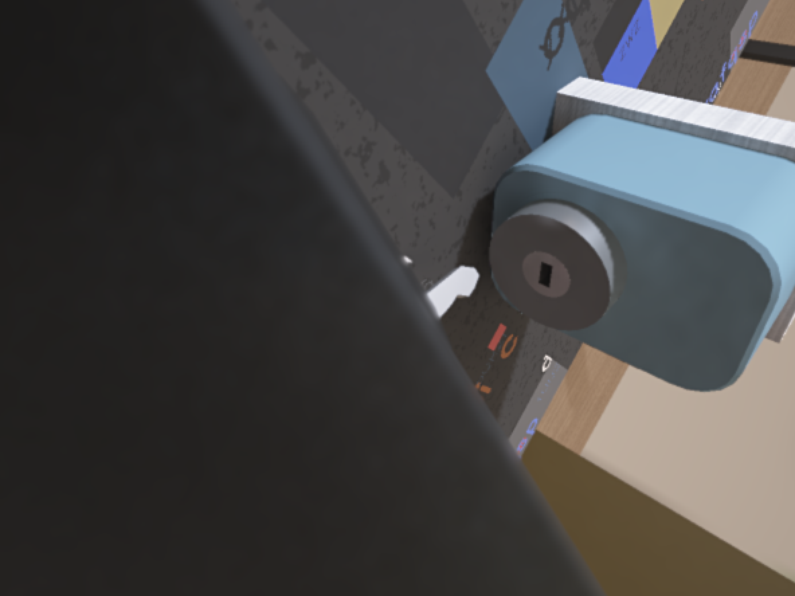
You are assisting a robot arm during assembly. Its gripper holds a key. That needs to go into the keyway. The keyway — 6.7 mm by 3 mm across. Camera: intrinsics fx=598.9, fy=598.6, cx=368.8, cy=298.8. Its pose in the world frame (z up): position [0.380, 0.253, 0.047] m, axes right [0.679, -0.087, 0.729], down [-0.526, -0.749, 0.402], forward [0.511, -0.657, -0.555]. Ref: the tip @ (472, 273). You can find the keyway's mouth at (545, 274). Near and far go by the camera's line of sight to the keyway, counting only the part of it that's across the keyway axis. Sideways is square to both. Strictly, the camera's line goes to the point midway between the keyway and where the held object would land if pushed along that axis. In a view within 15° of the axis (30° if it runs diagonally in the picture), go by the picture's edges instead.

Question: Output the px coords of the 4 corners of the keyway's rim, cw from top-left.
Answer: (541, 261), (552, 265), (549, 288), (538, 283)
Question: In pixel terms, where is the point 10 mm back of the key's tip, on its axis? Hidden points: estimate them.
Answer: (445, 295)
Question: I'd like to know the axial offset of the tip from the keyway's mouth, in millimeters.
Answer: 15.4 mm
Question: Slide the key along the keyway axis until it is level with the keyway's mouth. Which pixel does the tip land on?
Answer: (511, 240)
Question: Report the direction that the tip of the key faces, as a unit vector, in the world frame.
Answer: [1.00, -0.01, 0.00]
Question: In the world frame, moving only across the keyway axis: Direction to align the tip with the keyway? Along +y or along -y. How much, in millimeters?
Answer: -y, 5.6 mm
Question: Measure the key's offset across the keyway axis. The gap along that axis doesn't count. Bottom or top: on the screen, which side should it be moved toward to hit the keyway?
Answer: bottom
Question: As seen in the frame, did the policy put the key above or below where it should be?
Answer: Above
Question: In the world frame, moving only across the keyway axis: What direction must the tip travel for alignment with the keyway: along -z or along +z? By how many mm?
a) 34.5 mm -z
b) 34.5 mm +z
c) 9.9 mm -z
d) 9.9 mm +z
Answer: d
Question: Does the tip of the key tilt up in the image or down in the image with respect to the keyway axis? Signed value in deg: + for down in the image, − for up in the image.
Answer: 0
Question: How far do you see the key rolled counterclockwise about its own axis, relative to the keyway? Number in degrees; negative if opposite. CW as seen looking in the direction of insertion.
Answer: 40
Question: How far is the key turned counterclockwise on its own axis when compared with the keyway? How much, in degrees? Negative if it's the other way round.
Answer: 40
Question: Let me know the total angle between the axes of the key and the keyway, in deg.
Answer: 1 deg
